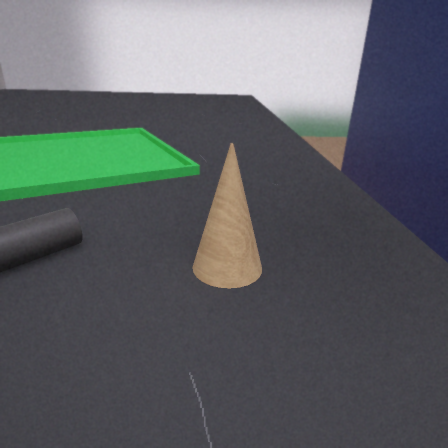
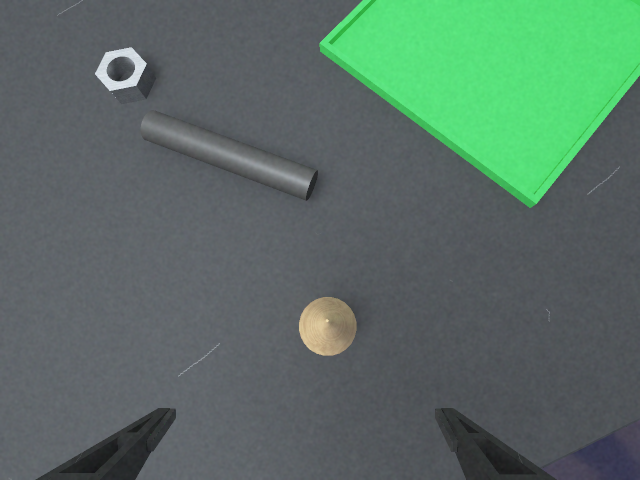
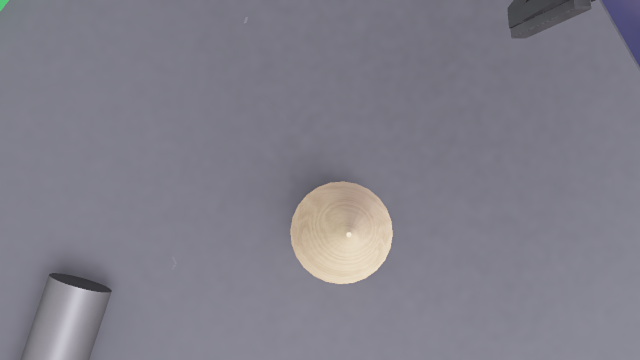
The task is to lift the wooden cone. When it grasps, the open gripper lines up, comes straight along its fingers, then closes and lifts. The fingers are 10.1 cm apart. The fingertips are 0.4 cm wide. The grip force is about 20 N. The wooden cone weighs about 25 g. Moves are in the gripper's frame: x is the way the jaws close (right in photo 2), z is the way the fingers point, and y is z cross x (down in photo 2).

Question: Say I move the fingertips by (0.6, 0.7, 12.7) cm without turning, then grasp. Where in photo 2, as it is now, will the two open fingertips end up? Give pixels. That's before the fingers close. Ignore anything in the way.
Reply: (251, 327) and (396, 326)

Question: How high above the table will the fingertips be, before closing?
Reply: 3.0 cm

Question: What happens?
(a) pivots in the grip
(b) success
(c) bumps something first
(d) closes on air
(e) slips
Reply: b

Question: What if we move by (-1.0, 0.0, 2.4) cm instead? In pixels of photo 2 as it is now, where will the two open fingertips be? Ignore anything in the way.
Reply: (172, 385) and (397, 384)

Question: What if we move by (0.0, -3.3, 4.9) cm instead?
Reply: (208, 300) and (410, 298)

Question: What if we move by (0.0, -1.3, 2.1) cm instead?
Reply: (191, 360) and (423, 359)

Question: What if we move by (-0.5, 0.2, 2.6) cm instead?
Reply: (186, 387) and (408, 386)
